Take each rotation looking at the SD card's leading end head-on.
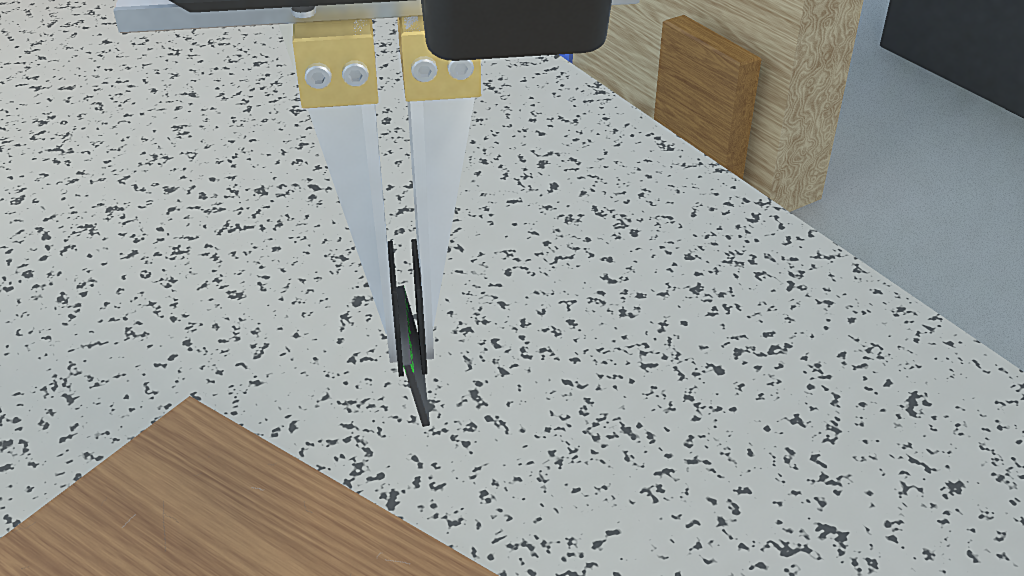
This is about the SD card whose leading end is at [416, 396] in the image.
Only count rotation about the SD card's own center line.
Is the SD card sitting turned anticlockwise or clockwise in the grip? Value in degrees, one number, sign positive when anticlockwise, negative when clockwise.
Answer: 9
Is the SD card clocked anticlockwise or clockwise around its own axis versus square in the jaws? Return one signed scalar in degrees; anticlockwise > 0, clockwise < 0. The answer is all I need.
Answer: 9
